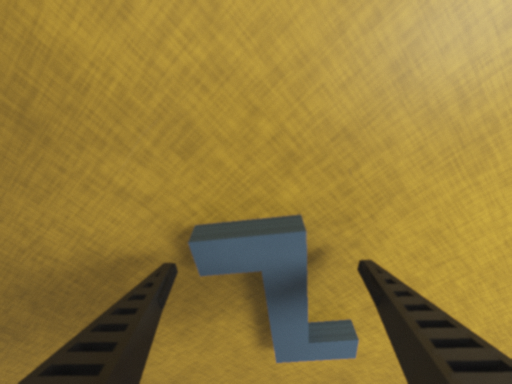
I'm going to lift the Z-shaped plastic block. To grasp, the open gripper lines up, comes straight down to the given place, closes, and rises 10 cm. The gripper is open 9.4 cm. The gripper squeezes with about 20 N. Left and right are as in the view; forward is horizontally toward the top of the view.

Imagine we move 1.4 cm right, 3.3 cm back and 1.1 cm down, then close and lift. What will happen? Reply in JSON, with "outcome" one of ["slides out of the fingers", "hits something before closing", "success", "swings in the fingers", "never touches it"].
{"outcome": "success"}

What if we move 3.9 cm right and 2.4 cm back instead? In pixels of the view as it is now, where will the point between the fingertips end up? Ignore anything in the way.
[333, 295]
